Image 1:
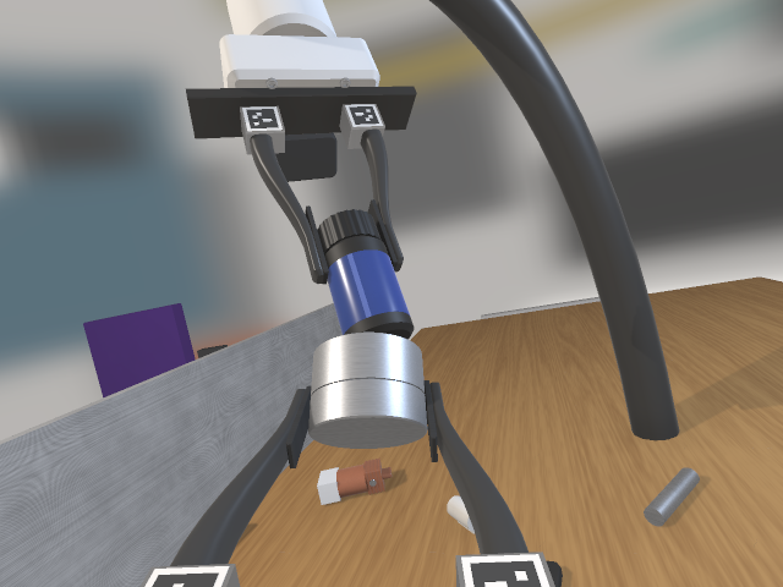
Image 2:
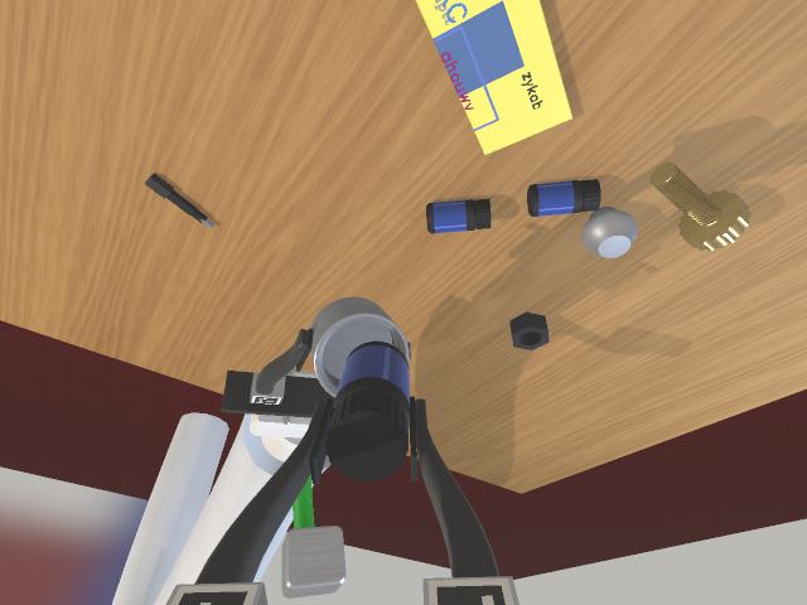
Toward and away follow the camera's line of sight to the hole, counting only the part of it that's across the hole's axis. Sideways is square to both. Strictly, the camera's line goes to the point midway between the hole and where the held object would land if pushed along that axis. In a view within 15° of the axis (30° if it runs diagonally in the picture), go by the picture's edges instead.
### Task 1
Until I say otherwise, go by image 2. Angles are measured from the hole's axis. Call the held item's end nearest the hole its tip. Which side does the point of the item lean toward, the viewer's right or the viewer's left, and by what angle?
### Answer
The viewer's right, 16°
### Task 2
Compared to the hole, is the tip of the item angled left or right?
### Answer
Right.
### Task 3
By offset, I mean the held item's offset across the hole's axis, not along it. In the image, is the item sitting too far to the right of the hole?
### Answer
Yes
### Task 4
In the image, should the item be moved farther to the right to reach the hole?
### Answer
No
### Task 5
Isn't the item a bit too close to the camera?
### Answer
No
